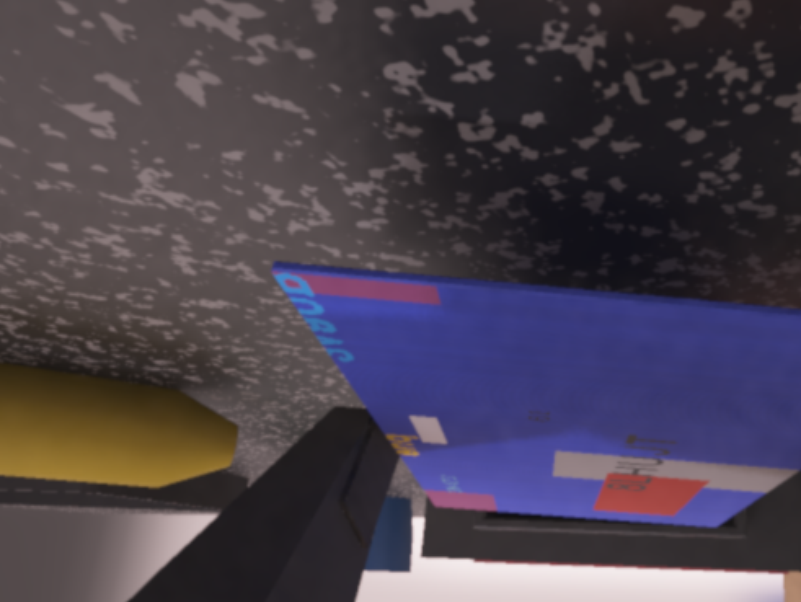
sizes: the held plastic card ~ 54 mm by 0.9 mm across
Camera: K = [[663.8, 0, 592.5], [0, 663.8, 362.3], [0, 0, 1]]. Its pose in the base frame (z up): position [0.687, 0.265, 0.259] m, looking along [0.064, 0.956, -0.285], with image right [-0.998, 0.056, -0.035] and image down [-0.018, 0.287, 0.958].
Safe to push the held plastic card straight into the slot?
Not yet. Tilt the held plastic card's tail end 8° left and 7° toward the bottom of the picture, pivoting on its tip. Move the held plastic card 5.4 mm right and 1.1 mm toward the top of the picture. Then slide it straight in.

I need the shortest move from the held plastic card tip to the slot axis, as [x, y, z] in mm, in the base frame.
[-5.3, 0.0, -1.3]

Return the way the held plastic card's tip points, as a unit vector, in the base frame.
[0.13, 0.98, 0.12]
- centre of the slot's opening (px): (608, 515)
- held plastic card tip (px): (577, 514)
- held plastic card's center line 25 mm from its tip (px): (586, 485)
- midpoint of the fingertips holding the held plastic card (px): (598, 439)
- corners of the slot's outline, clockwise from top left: (487, 507), (732, 515), (732, 524), (487, 516)
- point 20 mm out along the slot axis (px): (605, 508)
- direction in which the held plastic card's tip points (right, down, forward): [-0.08, 0.40, 0.92]
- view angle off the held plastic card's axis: 11°
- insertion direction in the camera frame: [0.06, 0.29, 0.96]
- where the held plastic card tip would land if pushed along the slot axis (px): (584, 520)
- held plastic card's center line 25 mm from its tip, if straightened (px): (564, 503)
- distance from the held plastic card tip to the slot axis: 5.5 mm
